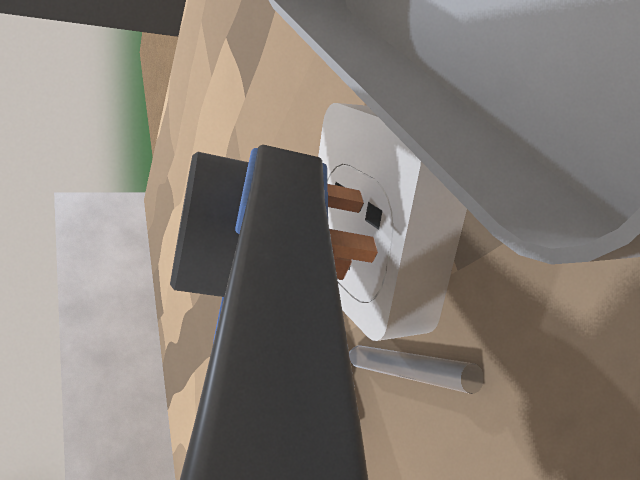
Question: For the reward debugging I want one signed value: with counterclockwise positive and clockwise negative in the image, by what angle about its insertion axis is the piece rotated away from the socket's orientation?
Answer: -20°
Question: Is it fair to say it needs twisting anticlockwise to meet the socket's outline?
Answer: Yes
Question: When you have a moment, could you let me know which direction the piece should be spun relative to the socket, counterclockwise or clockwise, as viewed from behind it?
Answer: Counterclockwise
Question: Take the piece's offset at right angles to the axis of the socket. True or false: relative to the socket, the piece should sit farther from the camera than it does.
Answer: True
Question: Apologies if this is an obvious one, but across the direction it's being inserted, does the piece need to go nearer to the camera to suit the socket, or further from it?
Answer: further
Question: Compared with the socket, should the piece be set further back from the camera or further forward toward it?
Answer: Further back
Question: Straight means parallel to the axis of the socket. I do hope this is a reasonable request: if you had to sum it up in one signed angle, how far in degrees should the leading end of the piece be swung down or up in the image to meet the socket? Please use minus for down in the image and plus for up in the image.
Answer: +12°
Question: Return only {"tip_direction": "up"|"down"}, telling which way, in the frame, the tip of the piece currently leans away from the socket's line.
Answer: {"tip_direction": "down"}
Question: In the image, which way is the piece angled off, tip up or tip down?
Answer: Tip down
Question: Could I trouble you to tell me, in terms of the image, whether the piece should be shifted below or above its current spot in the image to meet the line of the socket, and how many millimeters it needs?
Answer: Above, 5.4 mm
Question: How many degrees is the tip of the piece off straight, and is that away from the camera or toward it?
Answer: 10°, toward the camera
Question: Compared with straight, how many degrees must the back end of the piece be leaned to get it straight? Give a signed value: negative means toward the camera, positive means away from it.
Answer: -10°
